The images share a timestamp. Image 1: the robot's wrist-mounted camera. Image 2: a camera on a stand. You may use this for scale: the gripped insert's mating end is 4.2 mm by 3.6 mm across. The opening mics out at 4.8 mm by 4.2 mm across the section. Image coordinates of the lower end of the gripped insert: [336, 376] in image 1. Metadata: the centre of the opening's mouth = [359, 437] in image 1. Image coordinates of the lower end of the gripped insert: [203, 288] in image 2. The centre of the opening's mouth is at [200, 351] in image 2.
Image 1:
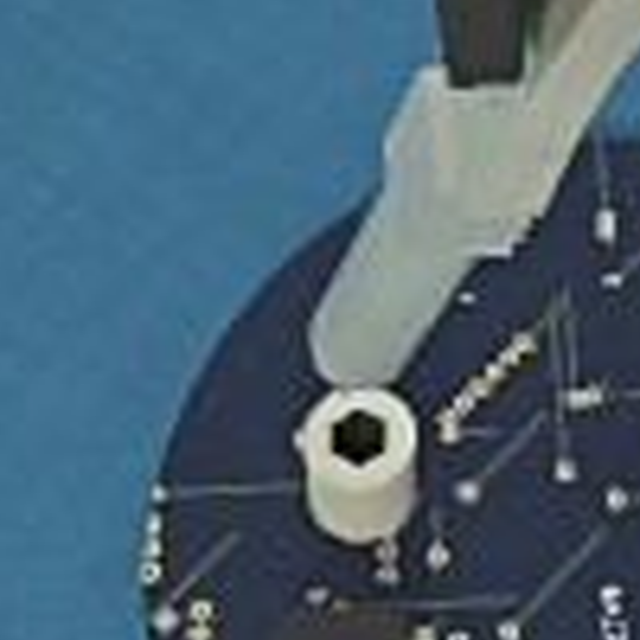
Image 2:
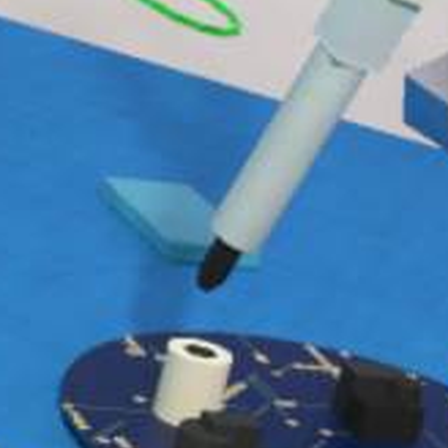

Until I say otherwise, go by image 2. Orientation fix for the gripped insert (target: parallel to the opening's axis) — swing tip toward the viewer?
yes

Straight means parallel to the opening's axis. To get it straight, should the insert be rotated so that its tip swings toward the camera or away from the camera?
Toward the camera

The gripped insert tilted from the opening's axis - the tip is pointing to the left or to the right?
left

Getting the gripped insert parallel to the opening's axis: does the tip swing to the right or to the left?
right

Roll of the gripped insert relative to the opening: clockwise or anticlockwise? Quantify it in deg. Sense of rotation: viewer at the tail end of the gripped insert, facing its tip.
Can't tell exactly from this view: somewhere between 14 degrees clockwise and 17 degrees anticlockwise. I'd look again from closer, or from another side.

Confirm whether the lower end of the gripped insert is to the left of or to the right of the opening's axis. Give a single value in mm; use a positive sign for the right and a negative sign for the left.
-1.7
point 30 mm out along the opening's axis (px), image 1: [346, 241]
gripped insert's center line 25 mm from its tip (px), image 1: [404, 266]
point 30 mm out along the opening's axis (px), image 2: [252, 143]
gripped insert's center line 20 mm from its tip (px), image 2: [276, 167]
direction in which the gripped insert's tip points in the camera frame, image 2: [-0.47, 0.82, 0.34]
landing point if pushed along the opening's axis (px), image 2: [188, 348]
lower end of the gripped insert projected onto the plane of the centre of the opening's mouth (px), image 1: [340, 429]

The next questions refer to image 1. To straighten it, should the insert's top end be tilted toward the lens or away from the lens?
Away from the lens, 12 degrees.

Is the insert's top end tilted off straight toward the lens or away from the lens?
Toward the lens, 12 degrees.
